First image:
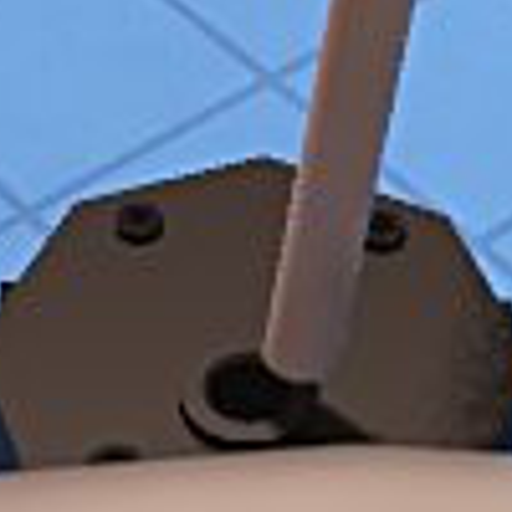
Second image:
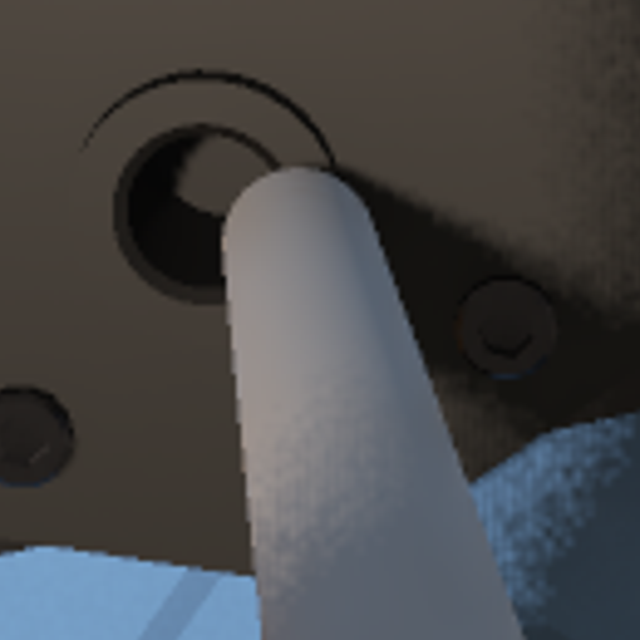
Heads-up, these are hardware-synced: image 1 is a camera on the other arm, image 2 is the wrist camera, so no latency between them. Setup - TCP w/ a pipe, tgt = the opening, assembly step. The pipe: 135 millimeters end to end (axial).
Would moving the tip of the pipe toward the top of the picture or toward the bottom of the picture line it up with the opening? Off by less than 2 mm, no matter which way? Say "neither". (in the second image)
neither
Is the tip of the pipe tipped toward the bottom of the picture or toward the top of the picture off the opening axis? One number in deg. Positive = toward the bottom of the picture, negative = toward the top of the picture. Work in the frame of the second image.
6
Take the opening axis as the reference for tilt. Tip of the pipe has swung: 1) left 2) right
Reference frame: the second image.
1
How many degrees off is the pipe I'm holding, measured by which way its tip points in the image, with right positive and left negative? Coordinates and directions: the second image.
-5°
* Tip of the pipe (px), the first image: (301, 355)
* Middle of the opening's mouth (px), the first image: (249, 387)
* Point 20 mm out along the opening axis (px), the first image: (254, 250)
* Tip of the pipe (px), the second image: (298, 244)
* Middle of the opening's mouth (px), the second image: (204, 215)
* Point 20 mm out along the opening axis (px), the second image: (173, 319)
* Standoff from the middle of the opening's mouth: 6 mm
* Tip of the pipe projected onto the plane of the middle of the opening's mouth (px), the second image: (305, 213)
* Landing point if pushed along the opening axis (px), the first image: (299, 397)
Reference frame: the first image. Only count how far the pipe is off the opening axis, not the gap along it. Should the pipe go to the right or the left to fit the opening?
It should go to the left.
